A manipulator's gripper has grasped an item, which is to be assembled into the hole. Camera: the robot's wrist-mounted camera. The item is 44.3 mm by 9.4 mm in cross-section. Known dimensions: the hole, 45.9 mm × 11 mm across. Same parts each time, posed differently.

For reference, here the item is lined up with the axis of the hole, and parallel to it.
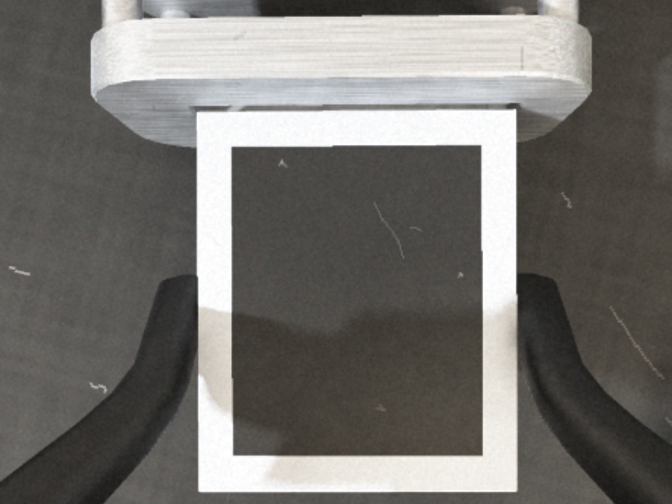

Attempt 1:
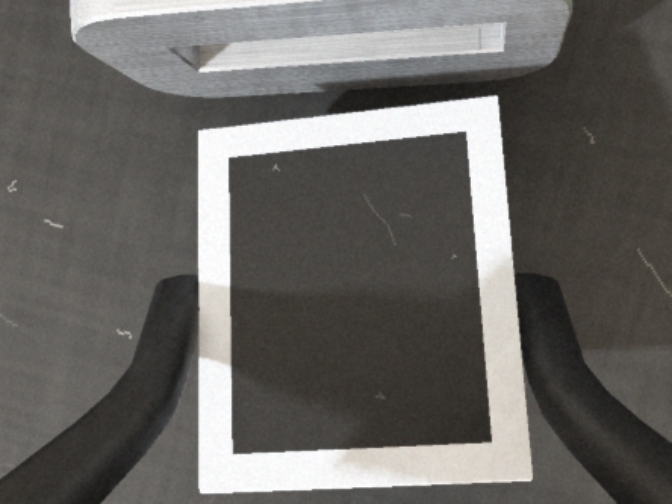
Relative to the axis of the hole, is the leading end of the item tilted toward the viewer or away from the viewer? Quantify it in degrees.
13° away

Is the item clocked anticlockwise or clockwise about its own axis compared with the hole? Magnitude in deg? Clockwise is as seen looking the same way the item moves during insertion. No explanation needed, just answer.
2° clockwise

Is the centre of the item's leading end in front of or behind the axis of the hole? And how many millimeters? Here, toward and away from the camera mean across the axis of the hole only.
6.9 mm behind

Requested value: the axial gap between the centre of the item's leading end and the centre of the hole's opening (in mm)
9.3

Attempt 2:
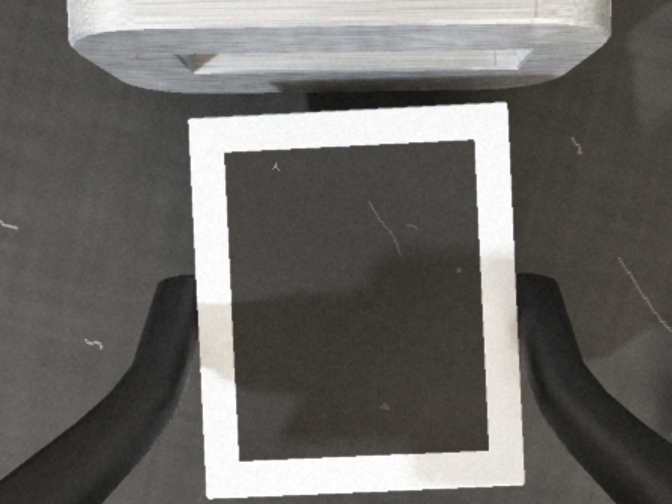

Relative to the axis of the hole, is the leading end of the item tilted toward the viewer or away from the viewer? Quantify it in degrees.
6° away

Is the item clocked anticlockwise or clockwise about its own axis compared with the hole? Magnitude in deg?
0°

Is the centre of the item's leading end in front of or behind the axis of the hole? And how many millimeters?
6.3 mm behind

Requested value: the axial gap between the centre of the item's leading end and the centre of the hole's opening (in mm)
6.5

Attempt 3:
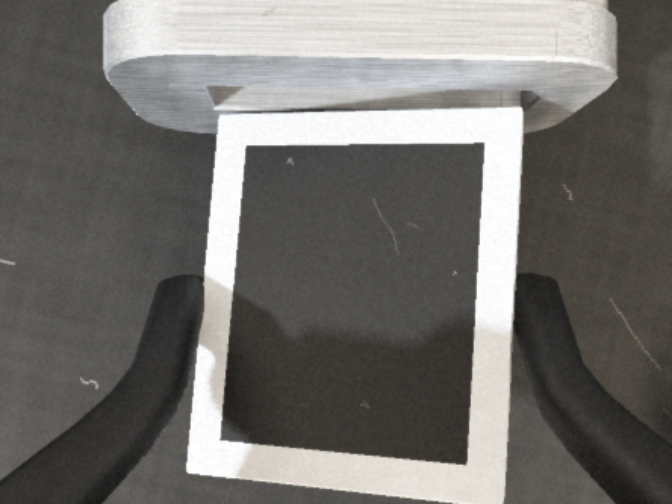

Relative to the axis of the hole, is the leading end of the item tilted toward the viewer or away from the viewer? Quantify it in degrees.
6° away

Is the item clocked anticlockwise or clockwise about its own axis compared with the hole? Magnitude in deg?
18° anticlockwise

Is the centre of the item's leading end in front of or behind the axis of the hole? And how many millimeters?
4.9 mm behind

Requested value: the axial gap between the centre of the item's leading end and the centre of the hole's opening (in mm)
1.7

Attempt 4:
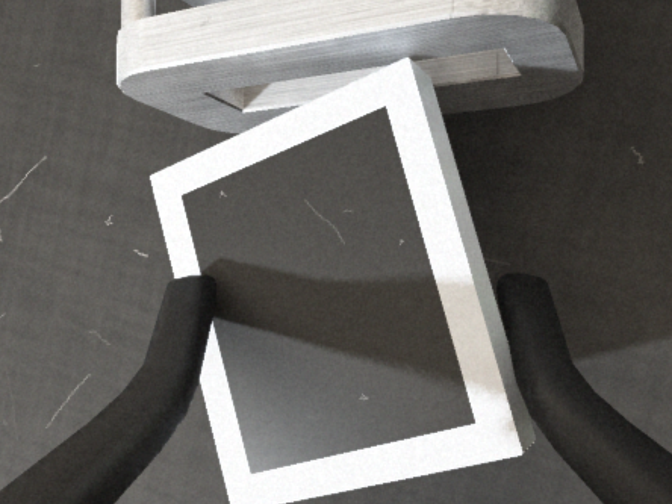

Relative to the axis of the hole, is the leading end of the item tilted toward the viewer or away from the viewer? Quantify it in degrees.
6° away

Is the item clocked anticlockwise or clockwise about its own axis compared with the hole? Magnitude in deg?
1° anticlockwise

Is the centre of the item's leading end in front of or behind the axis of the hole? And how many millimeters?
0.8 mm behind

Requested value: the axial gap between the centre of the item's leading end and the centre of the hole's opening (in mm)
6.3

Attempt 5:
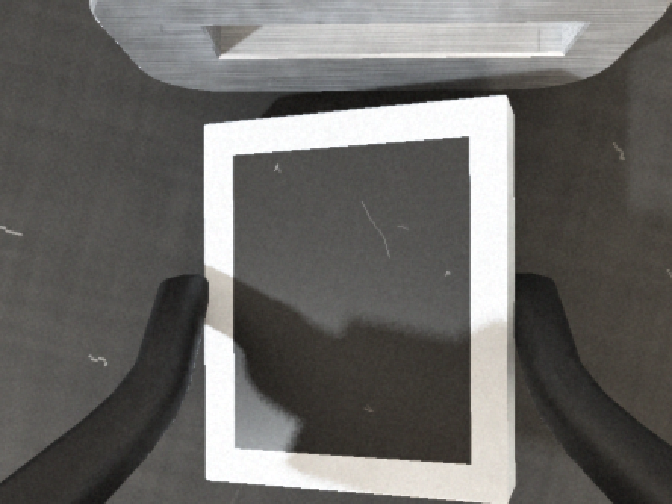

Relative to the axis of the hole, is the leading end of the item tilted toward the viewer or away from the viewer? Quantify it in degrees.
0°

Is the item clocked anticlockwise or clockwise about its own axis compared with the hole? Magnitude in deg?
18° anticlockwise

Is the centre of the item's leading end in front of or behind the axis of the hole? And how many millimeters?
12.9 mm behind

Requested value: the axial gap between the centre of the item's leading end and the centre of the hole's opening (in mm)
6.3
